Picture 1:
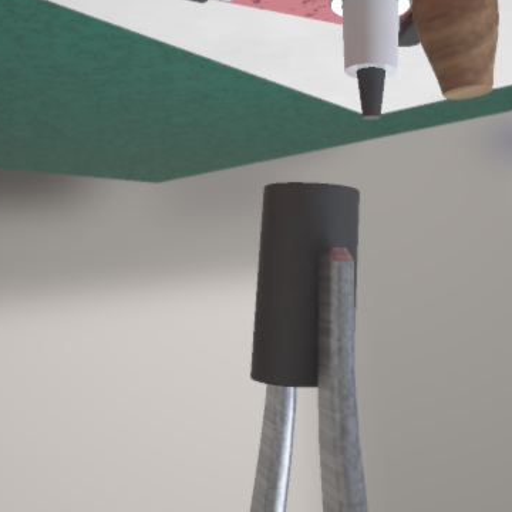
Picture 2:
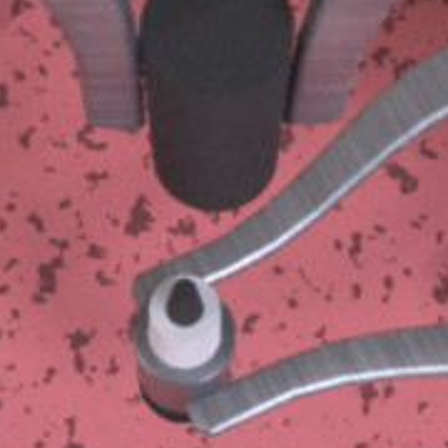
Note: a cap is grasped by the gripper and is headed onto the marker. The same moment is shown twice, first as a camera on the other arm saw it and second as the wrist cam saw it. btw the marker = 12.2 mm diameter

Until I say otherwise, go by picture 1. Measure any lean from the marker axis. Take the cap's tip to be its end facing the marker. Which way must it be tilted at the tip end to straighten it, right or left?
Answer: left
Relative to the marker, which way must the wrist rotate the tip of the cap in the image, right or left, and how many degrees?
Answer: Left, 2 degrees
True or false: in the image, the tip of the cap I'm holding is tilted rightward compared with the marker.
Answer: True
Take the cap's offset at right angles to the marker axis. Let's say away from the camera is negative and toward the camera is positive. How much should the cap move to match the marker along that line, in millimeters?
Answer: -9.9 mm
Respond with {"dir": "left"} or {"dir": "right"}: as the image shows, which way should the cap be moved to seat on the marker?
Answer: {"dir": "right"}
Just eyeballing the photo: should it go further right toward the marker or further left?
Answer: It should go further right.
